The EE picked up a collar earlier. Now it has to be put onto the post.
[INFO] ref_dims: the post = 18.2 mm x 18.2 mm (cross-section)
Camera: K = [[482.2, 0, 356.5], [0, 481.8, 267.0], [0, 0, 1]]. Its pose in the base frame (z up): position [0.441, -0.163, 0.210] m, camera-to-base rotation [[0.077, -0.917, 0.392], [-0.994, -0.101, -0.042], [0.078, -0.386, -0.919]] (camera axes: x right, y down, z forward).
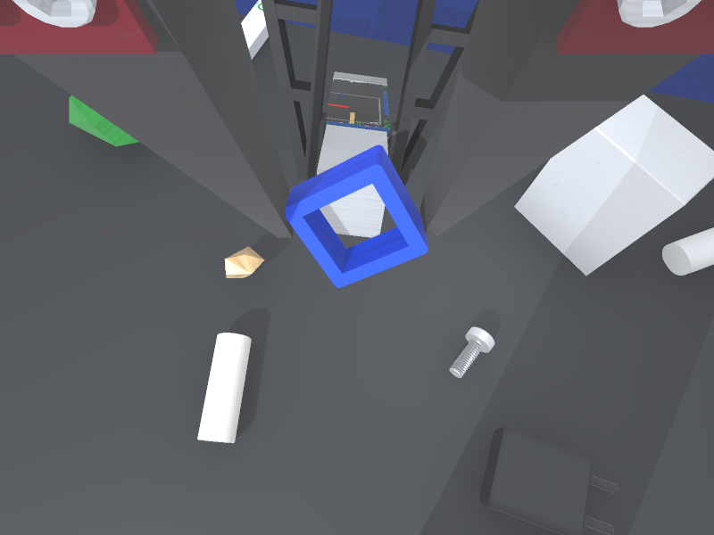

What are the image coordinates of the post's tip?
(349,205)

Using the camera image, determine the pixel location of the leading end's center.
(359,208)

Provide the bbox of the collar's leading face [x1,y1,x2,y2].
[289, 142, 427, 263]

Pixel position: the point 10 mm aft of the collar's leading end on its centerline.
(356,228)

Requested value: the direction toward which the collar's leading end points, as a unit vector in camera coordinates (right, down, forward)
[0.07, -0.59, 0.80]

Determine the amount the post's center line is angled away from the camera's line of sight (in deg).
29.4

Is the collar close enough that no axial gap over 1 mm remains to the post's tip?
Yes

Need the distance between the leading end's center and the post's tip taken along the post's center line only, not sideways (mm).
1.0

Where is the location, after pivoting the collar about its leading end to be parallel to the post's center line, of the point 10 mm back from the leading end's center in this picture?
(358,228)

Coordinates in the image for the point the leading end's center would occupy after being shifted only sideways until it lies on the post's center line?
(349,207)

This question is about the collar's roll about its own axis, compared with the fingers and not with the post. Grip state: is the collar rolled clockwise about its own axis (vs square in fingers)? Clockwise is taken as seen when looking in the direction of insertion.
No

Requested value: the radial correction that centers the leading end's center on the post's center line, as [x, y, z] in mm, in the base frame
[0.0, 2.6, 0.0]

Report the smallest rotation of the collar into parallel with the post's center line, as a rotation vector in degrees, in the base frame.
[1, 0, 2]

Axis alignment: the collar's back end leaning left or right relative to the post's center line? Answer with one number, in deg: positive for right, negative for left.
-2.6

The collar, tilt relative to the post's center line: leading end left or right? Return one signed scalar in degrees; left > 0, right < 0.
-2.6

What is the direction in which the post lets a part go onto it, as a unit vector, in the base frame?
[0.86, 0.00, -0.50]

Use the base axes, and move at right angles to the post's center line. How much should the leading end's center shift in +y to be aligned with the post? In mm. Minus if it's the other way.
2.6

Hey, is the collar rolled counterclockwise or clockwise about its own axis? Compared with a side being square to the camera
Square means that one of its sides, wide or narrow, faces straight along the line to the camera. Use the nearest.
Counterclockwise

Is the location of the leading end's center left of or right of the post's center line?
Right

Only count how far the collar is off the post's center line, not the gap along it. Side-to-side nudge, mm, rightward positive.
-2.6 mm
